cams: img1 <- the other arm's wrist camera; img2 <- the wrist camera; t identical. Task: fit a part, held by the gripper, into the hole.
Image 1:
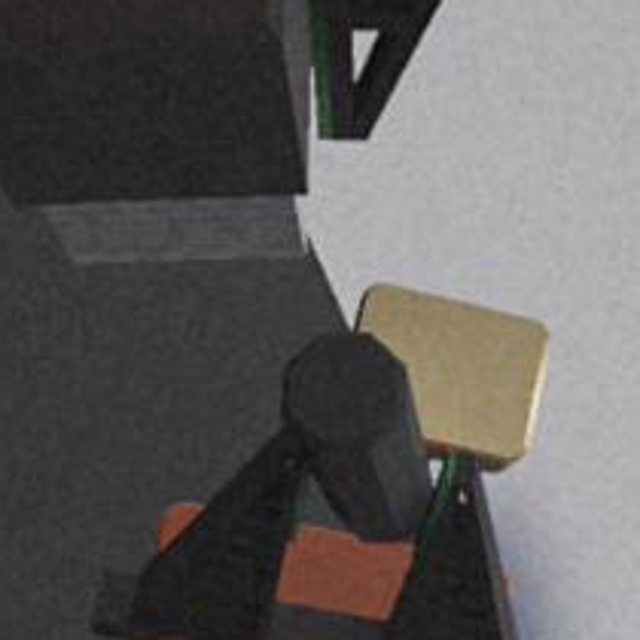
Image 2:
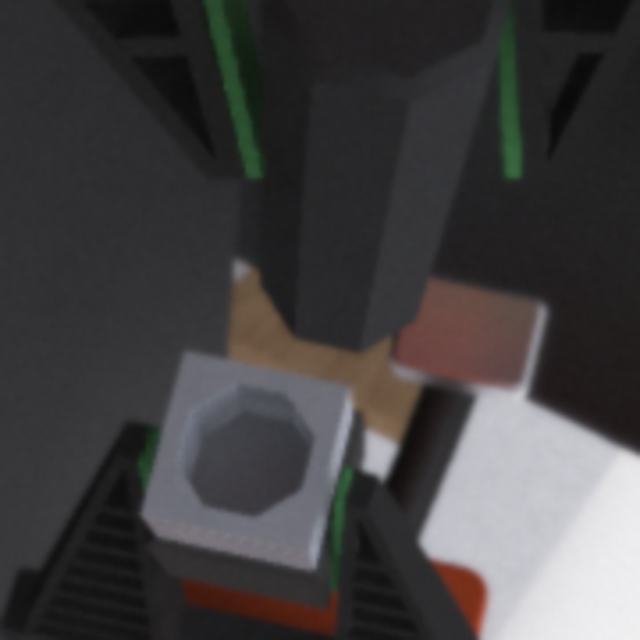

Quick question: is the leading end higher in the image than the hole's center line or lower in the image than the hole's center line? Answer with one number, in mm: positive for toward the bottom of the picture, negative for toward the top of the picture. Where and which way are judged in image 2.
-7
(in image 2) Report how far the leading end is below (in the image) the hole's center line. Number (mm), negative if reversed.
-7
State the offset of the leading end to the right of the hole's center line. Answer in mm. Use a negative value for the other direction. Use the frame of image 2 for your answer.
14
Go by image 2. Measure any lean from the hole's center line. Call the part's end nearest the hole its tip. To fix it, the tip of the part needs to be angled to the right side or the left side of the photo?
It needs to be angled to the right side.
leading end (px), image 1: (342, 388)
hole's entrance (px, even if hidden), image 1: (194, 155)
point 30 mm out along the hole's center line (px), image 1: (230, 264)
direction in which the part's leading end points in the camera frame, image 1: [-0.08, -0.17, -0.98]
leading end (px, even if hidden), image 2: (345, 276)
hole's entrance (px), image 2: (245, 449)
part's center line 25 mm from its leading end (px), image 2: (359, 186)
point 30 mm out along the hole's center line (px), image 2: (224, 389)
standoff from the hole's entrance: 51 mm
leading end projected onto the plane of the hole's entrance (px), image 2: (353, 402)
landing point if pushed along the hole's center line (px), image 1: (317, 237)
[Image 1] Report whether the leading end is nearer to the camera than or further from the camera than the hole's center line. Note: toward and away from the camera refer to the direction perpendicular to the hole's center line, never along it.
nearer
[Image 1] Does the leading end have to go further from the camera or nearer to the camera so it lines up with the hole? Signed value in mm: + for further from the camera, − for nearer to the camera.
12
